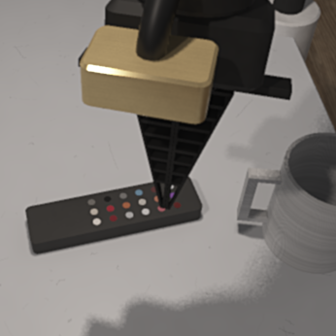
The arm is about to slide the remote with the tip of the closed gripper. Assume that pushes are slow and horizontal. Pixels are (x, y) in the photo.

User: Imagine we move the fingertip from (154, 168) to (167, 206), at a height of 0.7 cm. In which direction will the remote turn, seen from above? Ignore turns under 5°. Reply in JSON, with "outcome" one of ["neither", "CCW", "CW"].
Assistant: {"outcome": "CW"}
